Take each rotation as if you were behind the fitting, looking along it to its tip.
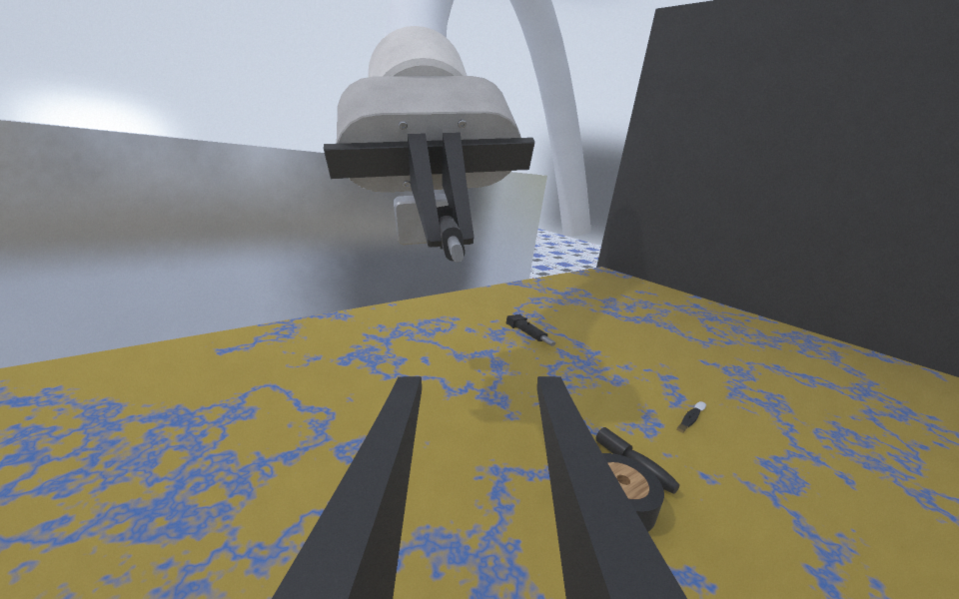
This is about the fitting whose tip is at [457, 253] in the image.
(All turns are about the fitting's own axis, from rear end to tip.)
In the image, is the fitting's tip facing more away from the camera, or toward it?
Toward
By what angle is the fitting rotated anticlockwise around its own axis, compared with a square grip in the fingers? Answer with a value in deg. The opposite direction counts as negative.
-6
